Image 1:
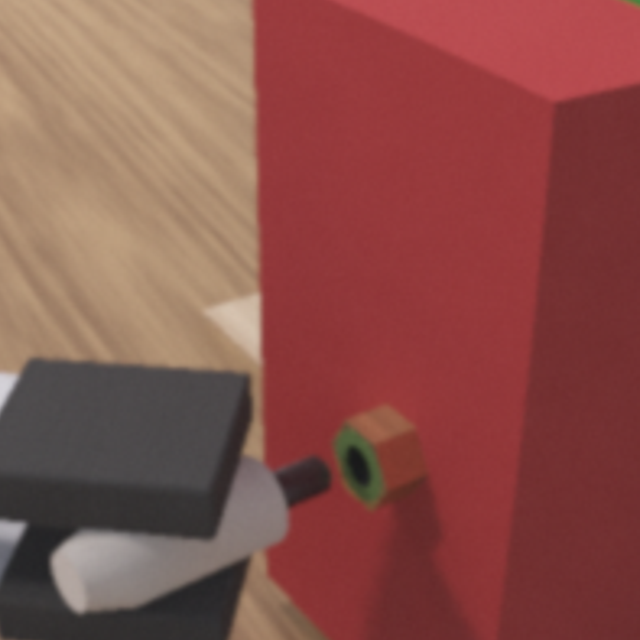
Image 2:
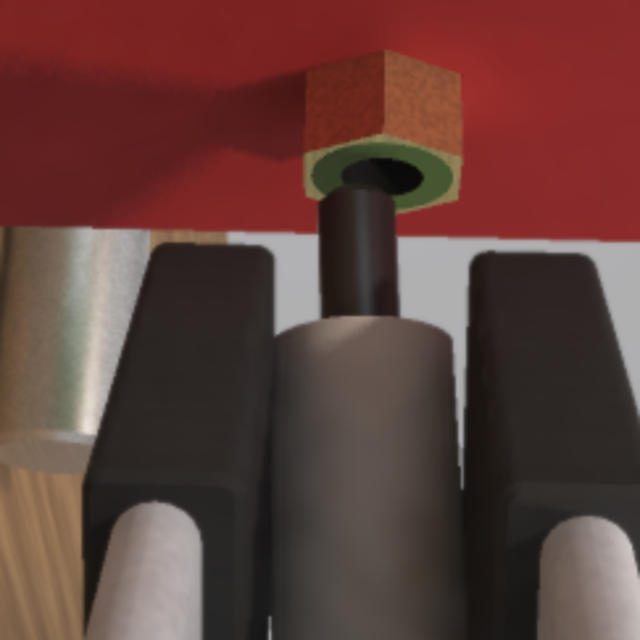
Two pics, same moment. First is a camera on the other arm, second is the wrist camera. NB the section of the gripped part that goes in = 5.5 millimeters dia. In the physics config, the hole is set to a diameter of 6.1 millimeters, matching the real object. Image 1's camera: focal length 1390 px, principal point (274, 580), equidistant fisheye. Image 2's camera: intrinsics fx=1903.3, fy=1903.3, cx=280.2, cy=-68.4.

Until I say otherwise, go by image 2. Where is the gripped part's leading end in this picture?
(356, 194)
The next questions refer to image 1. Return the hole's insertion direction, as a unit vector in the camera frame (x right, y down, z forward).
[0.84, -0.36, 0.39]
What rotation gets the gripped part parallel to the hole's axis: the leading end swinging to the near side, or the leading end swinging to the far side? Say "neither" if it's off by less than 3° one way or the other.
near side
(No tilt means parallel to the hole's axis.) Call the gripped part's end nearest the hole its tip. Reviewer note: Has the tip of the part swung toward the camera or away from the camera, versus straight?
The tip has swung 6° away from the camera.
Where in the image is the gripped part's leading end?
(323, 471)
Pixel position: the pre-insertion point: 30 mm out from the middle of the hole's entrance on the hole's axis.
(164, 544)
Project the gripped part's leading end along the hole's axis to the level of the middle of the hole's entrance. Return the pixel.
(343, 464)
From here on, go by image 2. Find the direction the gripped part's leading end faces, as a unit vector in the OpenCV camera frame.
[-0.01, -0.86, 0.51]
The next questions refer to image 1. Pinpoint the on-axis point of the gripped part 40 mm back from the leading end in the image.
(71, 580)
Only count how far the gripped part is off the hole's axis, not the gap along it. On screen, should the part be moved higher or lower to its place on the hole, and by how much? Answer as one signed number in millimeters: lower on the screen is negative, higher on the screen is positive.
-1.0 mm
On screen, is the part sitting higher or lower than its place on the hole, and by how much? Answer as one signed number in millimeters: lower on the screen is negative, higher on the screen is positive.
+1.0 mm
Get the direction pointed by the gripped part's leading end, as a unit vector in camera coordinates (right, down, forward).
[0.80, -0.37, 0.48]
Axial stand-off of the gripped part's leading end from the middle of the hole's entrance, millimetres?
3.3 mm
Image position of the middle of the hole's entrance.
(358, 466)
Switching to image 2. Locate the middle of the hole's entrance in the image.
(382, 177)
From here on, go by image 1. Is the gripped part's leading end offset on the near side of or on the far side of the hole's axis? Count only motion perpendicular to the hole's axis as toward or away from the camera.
far side
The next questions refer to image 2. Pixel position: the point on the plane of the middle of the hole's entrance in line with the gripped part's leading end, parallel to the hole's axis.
(357, 152)
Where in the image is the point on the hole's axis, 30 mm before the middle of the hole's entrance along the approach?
(377, 595)
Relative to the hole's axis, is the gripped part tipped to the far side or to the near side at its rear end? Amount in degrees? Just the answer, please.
far side, 5°
